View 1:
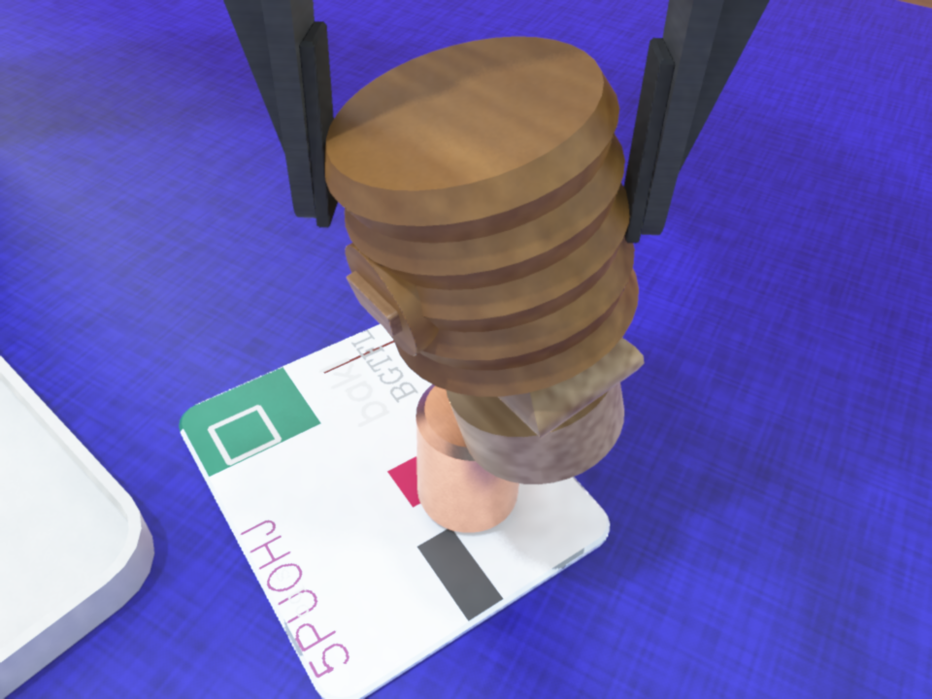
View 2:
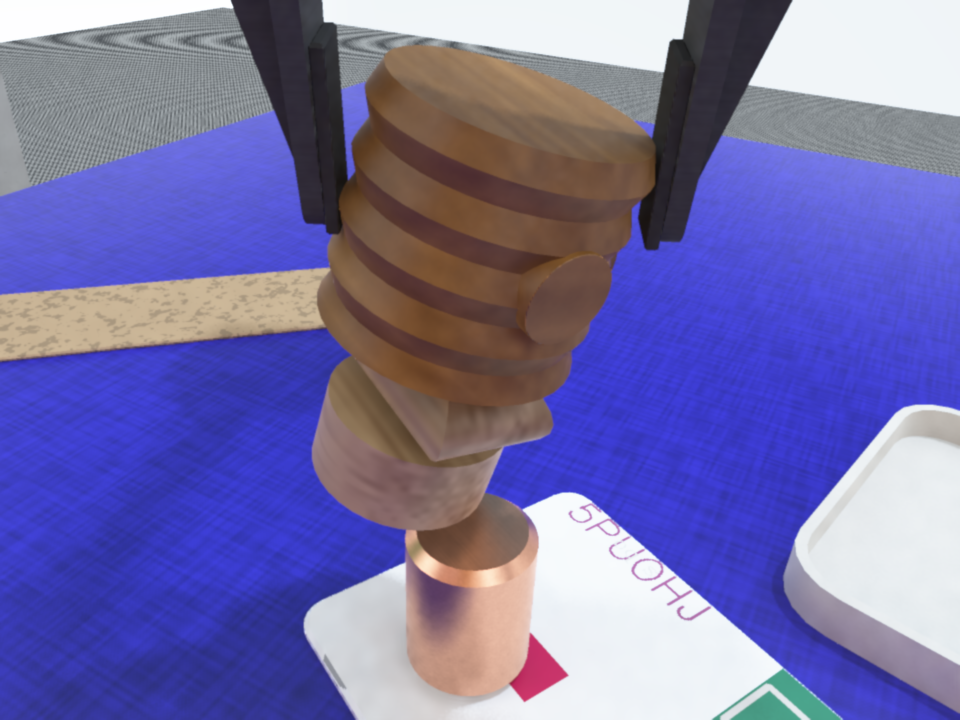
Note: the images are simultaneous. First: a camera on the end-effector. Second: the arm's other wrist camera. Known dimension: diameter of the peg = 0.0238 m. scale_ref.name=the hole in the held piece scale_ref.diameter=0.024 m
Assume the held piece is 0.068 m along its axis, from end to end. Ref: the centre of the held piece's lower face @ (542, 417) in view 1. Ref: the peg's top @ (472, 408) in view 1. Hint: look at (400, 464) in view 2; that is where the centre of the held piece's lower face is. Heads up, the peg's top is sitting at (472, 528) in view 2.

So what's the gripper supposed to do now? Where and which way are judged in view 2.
Swing the held piece's tail end 15 degrees to the left and 2 degrees further from the camera, pivoting on its bottom. Move the held piece 13.1 mm to the right and 8.2 mm nearer to the camera. Then slide it straight on.
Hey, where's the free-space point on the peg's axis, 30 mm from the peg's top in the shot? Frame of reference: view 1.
(478, 305)
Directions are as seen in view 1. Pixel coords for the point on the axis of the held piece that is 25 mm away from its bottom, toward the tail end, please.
(518, 327)
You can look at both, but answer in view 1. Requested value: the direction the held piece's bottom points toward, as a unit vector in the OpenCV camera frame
[0.23, 0.68, 0.69]
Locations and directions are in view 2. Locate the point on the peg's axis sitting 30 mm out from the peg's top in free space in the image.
(479, 386)
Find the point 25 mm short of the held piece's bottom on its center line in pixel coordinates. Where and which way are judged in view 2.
(437, 352)
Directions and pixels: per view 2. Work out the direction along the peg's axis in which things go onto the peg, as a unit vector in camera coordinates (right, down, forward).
[-0.04, 0.85, 0.52]
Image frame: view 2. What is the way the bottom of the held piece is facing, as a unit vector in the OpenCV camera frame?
[-0.30, 0.80, 0.53]
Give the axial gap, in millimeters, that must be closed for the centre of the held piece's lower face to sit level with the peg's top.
7.6 mm
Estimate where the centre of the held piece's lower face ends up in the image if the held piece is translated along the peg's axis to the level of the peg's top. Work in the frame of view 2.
(400, 497)
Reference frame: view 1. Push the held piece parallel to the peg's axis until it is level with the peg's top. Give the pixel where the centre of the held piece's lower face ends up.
(538, 440)
